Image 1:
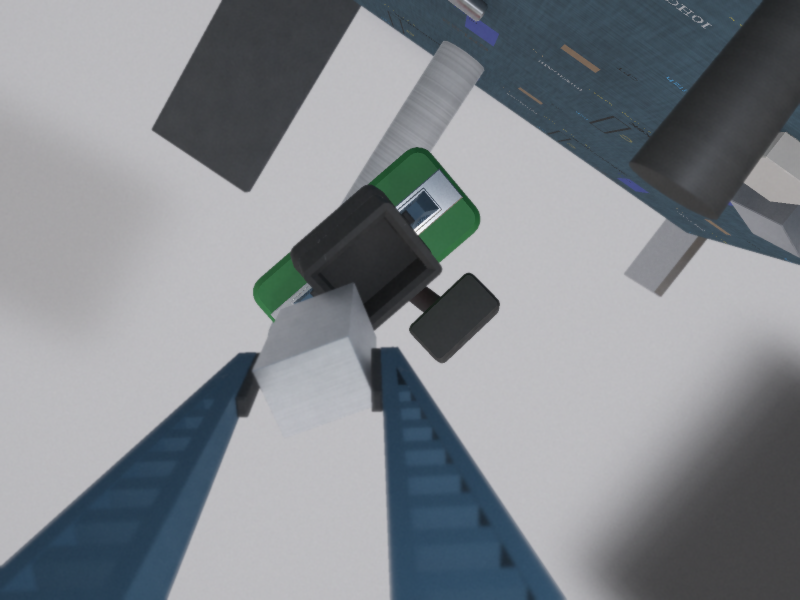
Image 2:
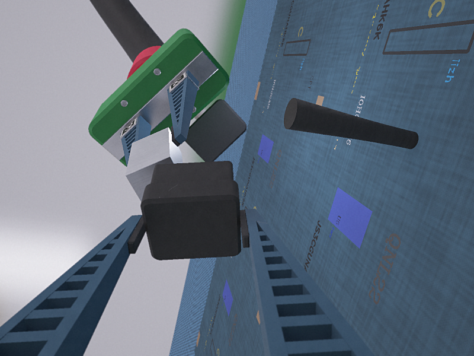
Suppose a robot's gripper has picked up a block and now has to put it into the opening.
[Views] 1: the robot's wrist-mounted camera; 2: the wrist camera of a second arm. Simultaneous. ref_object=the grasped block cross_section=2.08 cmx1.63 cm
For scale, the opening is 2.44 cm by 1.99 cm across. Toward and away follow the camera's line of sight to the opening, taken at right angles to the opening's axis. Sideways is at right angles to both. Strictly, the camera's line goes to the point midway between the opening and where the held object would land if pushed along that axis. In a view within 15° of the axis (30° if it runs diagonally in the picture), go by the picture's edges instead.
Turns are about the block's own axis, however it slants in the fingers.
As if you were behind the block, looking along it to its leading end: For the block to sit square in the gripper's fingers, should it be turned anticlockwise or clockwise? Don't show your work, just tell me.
clockwise
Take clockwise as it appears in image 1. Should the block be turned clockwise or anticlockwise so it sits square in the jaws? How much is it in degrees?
19 degrees clockwise
